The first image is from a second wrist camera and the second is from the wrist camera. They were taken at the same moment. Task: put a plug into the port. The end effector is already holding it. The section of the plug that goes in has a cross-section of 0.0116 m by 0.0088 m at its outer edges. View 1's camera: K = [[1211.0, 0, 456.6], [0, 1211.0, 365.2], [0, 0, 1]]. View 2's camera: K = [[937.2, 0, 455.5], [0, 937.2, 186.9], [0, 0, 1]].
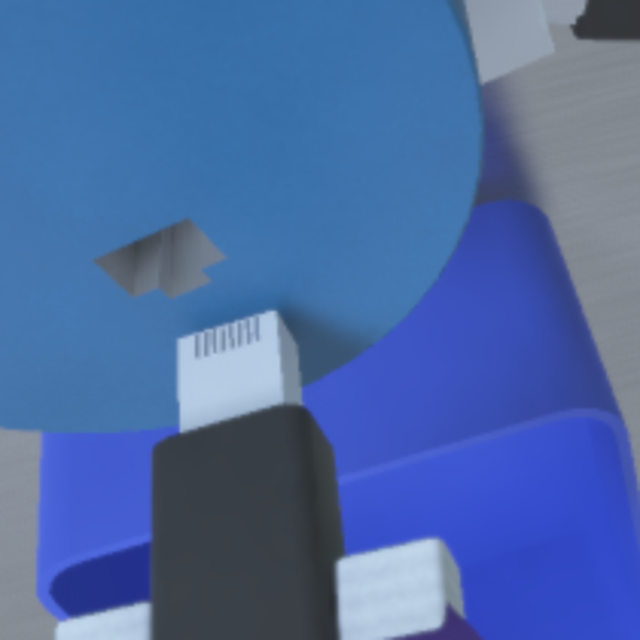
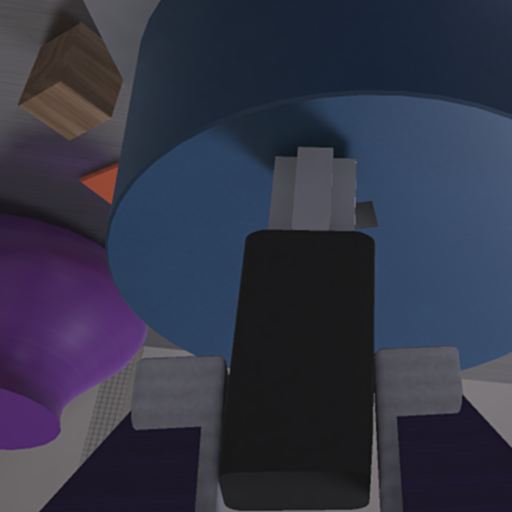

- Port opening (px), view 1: [159, 259]
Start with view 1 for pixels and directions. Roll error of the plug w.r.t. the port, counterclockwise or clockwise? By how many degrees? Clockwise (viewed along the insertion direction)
10 degrees clockwise
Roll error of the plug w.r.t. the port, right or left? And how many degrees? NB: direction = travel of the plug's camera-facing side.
10 degrees right
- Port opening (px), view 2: [338, 218]
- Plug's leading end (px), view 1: [238, 340]
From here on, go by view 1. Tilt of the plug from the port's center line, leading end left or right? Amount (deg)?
2 degrees left
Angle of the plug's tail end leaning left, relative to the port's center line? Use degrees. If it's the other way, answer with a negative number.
-2
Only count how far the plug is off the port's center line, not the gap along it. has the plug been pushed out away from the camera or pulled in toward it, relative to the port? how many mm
pushed out away from the camera, 11 mm
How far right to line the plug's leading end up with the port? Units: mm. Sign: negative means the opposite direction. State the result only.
-9
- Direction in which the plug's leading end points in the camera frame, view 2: [-0.05, -0.77, 0.64]
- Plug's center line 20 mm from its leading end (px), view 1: [246, 486]
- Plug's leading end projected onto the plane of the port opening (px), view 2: [316, 163]
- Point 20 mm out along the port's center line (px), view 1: [151, 409]
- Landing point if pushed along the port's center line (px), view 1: [238, 330]
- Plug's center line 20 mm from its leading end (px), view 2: [309, 284]
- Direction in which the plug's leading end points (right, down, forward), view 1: [-0.16, -0.77, 0.62]
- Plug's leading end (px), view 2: [316, 171]
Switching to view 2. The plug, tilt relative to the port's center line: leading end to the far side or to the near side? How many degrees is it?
0 degrees
